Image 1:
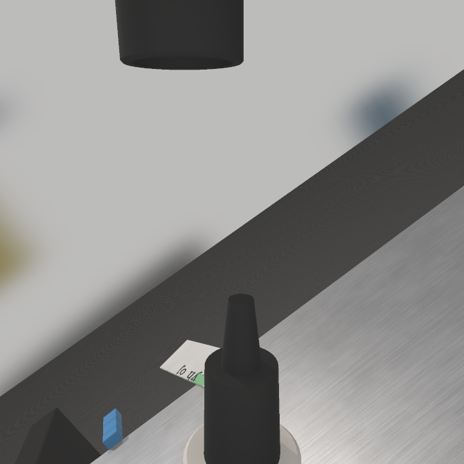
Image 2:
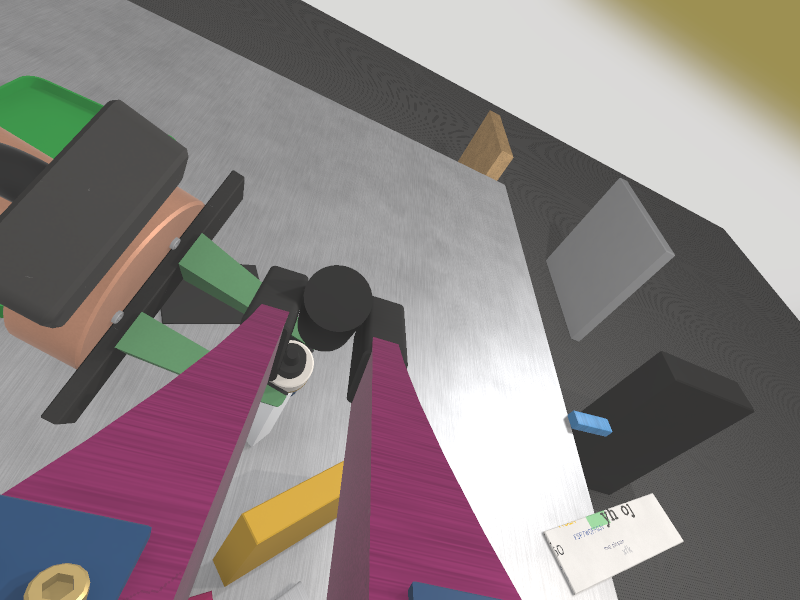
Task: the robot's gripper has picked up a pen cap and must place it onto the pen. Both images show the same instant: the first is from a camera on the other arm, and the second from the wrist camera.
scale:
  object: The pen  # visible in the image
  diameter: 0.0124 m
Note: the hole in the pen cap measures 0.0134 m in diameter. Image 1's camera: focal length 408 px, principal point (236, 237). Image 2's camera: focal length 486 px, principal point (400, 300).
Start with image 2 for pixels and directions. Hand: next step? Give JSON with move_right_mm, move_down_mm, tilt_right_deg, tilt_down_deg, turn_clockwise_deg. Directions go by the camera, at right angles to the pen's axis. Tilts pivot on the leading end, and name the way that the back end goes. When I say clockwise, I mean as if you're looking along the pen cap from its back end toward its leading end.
{"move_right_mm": -8.0, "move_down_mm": 4.2, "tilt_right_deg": 0, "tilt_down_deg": 0, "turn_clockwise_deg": 0}
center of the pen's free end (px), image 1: (241, 299)
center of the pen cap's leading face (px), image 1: (183, 63)
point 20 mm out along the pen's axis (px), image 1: (240, 157)
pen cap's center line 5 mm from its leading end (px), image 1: (181, 22)
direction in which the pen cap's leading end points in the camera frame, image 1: [0.01, 0.96, 0.29]
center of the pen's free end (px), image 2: (292, 353)
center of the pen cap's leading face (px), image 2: (325, 324)
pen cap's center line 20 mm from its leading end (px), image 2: (333, 308)
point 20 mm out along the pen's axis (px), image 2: (295, 344)
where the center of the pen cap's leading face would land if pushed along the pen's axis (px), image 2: (316, 342)
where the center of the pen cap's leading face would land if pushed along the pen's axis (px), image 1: (192, 285)
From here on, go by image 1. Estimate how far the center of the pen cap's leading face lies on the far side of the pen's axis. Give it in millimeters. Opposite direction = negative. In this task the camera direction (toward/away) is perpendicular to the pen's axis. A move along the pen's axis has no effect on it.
+5.5
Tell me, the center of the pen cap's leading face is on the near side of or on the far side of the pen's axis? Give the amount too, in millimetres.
5.5 mm to the far side
